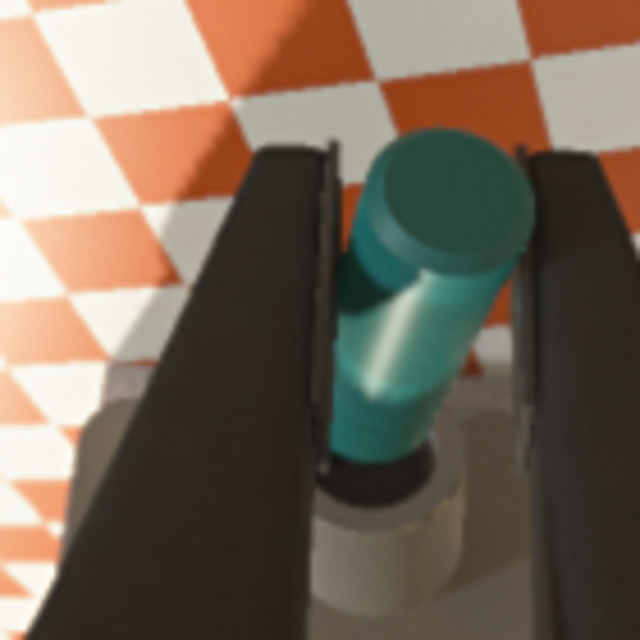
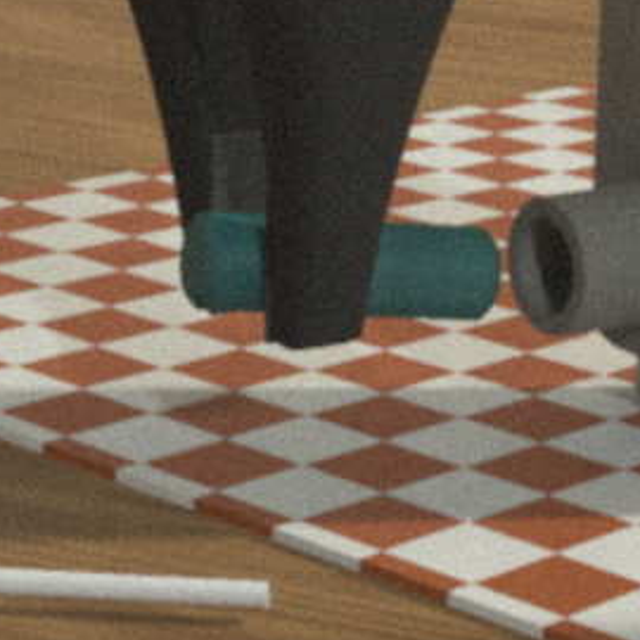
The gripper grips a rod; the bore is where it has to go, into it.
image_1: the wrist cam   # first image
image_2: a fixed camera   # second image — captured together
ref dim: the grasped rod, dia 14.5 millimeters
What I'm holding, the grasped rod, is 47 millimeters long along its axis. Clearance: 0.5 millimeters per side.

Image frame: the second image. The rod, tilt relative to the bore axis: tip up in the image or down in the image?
down

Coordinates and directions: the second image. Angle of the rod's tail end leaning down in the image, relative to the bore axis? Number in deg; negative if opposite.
-10

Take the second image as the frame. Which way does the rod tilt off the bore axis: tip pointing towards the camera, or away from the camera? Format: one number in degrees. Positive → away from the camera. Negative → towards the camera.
-7
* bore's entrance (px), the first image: [370, 450]
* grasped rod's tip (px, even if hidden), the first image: [368, 404]
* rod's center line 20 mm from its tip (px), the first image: [398, 328]
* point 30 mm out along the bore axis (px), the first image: [364, 308]
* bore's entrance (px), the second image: [545, 266]
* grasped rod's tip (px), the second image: [485, 274]
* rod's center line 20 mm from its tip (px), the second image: [364, 268]
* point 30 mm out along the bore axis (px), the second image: [380, 291]
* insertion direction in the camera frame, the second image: [0.81, -0.09, 0.58]
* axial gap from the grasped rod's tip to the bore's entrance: 0.0112 m
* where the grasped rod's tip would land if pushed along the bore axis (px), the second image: [545, 265]
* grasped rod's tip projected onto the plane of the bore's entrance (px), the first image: [370, 452]

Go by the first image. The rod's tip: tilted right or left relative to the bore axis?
left

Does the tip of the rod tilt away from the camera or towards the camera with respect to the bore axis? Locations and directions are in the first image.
away

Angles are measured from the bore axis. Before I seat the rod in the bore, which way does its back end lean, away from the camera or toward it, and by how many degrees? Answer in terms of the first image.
Toward the camera, by 8 degrees.
